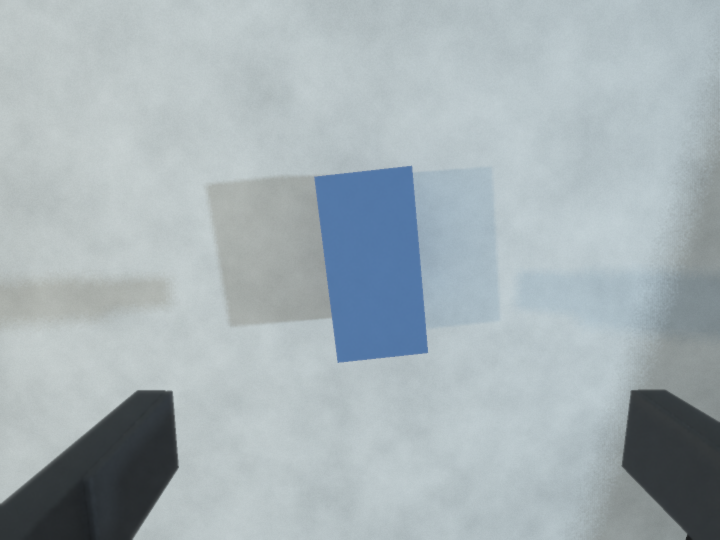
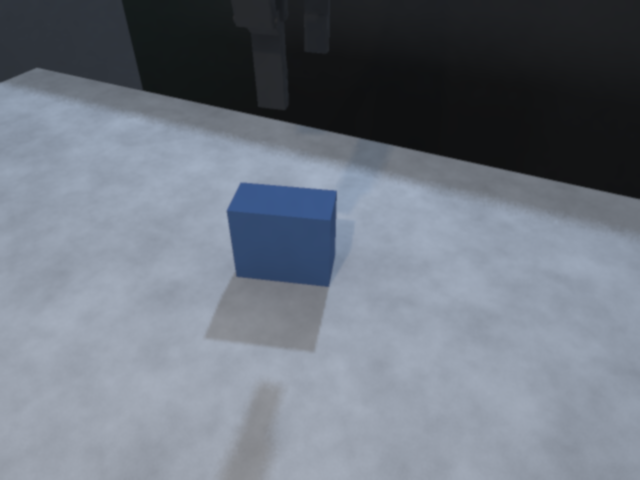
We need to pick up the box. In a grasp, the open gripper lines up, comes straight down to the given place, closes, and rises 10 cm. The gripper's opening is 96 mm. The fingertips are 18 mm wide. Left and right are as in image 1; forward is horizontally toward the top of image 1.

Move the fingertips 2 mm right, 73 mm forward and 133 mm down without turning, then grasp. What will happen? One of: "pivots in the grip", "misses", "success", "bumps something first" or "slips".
misses

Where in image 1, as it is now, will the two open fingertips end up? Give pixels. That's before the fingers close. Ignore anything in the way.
[281, 143] and [477, 144]

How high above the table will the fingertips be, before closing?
55 mm

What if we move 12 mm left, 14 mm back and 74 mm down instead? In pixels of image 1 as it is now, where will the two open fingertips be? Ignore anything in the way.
[226, 359] and [472, 358]

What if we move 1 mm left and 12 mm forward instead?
[168, 375] and [627, 375]

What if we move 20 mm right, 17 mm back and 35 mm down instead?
[296, 416] and [612, 416]

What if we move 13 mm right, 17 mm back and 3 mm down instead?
[246, 492] and [667, 490]

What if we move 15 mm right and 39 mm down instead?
[278, 359] and [593, 359]

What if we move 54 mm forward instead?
[155, 170] and [655, 172]
